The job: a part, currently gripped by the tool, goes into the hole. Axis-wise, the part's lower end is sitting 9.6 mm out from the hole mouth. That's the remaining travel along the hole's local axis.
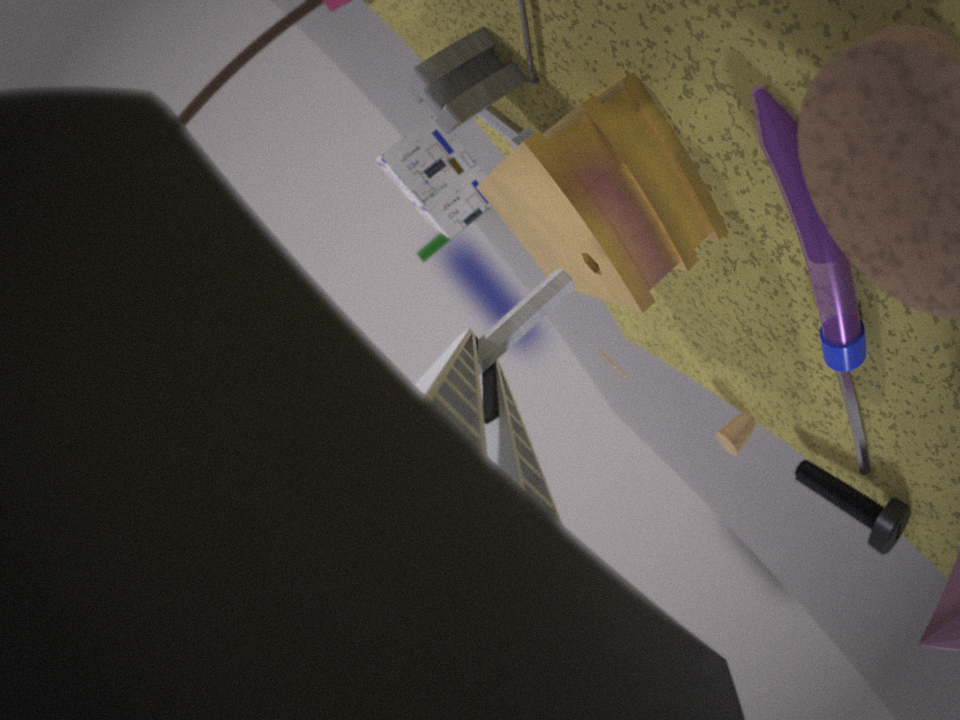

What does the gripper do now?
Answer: Swing the part's back end 2° toward the top of the picture and 6° to the far side, pivoting on its leading end. Turn it 2° counterclockwise, as seen from its back end. Move the part 1.7 mm toward the bottom of the picture and 2.2 mm to the near side. Then push it straight in.
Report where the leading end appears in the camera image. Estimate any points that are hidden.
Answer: [566, 278]
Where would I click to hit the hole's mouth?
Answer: [591, 263]
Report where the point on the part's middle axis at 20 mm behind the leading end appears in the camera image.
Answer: [524, 315]
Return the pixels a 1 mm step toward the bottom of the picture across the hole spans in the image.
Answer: 2.9
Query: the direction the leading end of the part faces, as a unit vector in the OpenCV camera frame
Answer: [0.74, -0.67, 0.04]
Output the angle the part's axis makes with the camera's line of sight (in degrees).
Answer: 70°
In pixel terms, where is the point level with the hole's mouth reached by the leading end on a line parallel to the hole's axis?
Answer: [586, 261]
